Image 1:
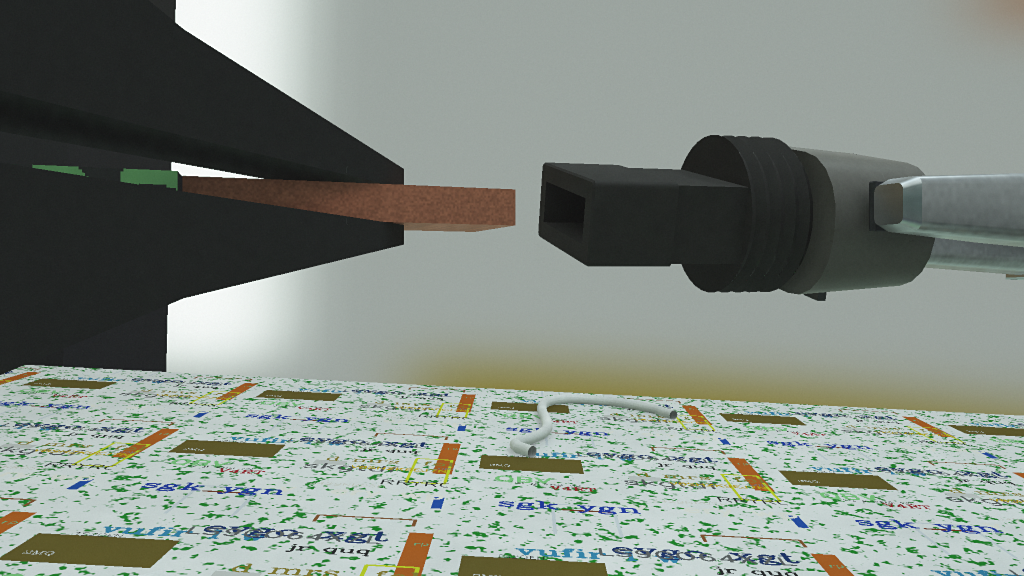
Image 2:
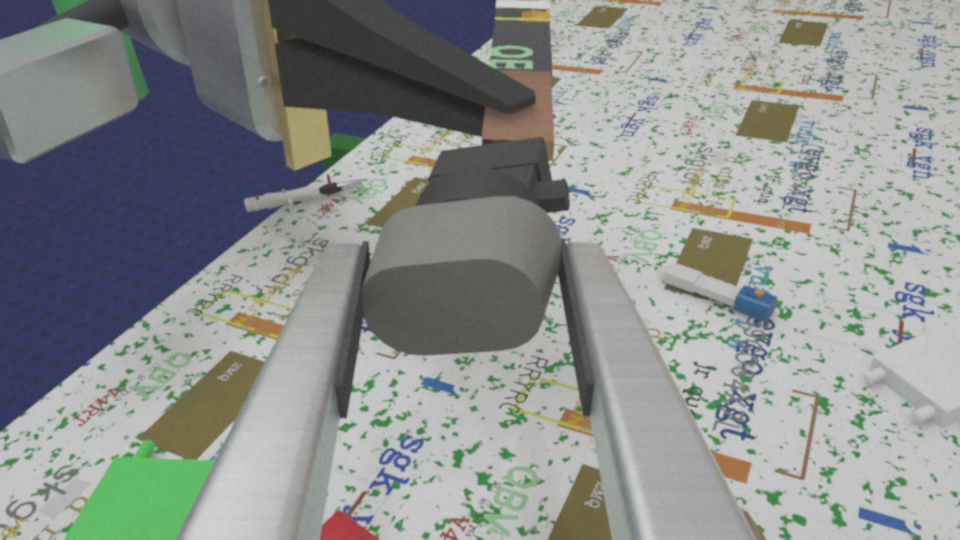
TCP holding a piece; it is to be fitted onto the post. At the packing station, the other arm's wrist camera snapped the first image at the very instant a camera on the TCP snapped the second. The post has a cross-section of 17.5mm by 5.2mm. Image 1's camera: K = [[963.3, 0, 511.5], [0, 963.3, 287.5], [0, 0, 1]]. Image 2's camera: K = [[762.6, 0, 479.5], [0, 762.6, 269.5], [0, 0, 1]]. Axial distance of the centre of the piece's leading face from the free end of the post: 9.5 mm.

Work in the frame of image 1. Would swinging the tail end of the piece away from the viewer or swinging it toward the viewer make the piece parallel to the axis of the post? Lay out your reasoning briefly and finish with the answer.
Leading end at (563, 210)
50 mm back along its center line: (848, 216)
If it were straight, that would be at (826, 219)
The difference has a component of 22.4 px toward the viewer
At about 4.05 px/mm, that's 22.4 / 4.05 = 5.5 mm
Its tail end leans asin(5.5 / 50) = 6° that way, so its leading end points away from the viewer
Answer: away
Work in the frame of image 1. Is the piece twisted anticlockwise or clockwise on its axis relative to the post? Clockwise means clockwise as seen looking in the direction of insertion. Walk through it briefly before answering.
Across its leading end, its midline runs from (560, 250) to (566, 170)
Matched to the post, that would run from (563, 251) to (563, 170)
So it's rolled about 13° anticlockwise
Answer: anticlockwise
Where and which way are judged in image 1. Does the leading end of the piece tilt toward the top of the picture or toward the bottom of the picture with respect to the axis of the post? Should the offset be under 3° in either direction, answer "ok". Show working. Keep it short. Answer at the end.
Leading end at (563, 210)
50 mm back along its center line: (848, 216)
If it were straight, that would be at (826, 219)
The difference has a component of 3.6 px toward the top of the picture
At about 5.93 px/mm, that's 3.6 / 5.93 = 0.6 mm
Its tail end leans asin(0.6 / 50) = 1° that way, so its leading end points toward the bottom of the picture
Answer: ok
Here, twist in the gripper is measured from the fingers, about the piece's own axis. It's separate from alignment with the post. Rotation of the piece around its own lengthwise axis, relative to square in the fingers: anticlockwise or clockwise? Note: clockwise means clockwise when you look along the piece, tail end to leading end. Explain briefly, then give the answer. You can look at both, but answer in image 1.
Across its leading end, its midline runs from (560, 250) to (566, 170)
Square in the fingers, that would run from (563, 251) to (563, 170)
So it's rolled about 13° anticlockwise
Answer: anticlockwise
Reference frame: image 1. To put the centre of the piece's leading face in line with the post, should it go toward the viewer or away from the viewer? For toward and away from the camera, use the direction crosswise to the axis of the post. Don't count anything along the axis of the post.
away
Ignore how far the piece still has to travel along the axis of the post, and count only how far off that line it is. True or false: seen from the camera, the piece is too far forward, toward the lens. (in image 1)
True
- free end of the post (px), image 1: (493, 211)
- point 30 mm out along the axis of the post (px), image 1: (663, 217)
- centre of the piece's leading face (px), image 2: (496, 167)
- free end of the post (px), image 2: (517, 149)
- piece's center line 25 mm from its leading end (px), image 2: (478, 223)
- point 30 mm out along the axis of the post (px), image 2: (515, 214)
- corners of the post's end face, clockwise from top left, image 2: (481, 138), (554, 141), (553, 160), (481, 158)
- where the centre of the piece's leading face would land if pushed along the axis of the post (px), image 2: (498, 149)
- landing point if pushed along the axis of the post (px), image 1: (505, 209)
